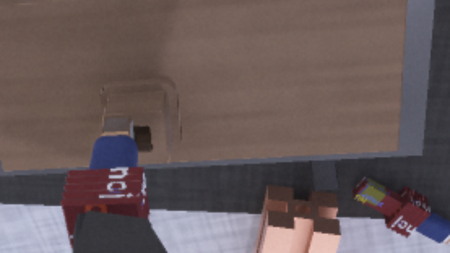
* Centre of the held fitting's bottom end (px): [119, 129]
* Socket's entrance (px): [136, 139]
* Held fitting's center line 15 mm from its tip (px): [113, 168]
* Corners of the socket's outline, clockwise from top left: [119, 127], [149, 125], [153, 151], [123, 153]
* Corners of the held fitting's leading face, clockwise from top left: [104, 118], [131, 116], [134, 140], [107, 141]
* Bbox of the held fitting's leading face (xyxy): [104, 116, 134, 141]
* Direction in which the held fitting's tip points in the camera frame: [0.10, -0.66, 0.75]
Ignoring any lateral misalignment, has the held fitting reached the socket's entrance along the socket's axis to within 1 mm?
No
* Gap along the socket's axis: 4.6 mm
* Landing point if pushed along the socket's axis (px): [122, 119]
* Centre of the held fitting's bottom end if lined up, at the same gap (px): [133, 150]
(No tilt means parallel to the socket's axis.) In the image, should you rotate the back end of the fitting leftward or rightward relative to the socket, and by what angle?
Leftward, 3°
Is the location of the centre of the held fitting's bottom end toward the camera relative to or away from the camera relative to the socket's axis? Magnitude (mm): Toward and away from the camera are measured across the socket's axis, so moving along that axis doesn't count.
4.5 mm toward
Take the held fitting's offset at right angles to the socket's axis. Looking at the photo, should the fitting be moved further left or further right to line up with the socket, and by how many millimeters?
Further right, 4.4 mm
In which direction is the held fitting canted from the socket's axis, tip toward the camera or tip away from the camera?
Toward
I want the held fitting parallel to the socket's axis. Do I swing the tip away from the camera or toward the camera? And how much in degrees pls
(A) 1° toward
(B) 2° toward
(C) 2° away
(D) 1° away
C
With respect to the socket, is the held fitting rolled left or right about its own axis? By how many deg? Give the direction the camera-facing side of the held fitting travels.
2° right
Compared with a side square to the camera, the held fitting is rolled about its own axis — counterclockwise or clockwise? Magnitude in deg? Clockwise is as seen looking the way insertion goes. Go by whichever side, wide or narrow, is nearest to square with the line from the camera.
15° counterclockwise
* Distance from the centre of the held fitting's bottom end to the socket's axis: 6.3 mm
